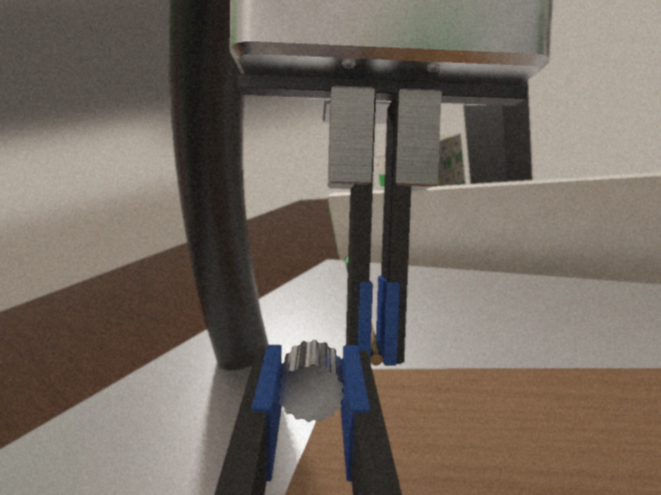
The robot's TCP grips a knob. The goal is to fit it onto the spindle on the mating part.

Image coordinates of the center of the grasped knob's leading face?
[312, 366]

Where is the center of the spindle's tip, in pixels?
[376, 360]

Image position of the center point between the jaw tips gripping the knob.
[312, 375]

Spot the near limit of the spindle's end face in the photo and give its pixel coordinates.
[375, 354]

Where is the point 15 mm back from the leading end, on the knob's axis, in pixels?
[311, 389]

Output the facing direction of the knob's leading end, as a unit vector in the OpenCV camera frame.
[-0.01, -0.26, 0.97]

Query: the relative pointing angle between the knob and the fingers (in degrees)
1°

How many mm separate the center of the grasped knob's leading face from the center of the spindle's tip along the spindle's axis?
17.0 mm

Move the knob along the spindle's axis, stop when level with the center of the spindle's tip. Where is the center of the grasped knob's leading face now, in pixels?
[313, 344]

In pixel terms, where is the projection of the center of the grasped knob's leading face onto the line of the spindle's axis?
[382, 382]

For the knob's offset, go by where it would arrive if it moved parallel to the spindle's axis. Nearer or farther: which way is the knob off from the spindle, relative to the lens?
Nearer

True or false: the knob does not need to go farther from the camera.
False
